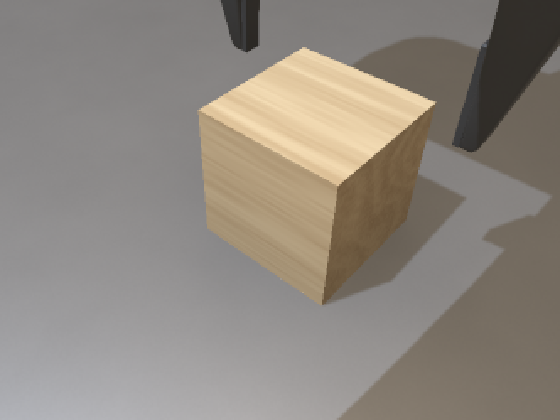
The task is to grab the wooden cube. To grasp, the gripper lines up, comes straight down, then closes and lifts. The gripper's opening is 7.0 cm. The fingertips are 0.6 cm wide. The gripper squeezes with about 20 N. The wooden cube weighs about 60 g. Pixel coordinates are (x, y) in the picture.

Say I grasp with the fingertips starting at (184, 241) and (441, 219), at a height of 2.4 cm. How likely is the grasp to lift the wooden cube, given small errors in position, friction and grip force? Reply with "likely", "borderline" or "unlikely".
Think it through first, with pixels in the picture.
Way in: clear.
The fingers overlap it by 2.2 cm from their tips.
They meet a corner or a slope.
That's too steep for friction to hold.
Answer: unlikely
